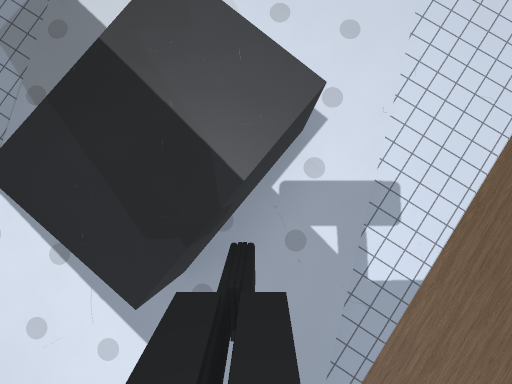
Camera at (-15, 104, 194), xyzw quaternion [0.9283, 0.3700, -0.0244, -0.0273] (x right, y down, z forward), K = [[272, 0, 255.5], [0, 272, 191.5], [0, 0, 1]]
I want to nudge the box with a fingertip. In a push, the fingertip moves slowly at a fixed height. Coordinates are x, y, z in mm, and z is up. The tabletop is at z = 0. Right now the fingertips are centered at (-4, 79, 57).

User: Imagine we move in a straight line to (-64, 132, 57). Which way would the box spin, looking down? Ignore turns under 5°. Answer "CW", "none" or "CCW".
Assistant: CCW
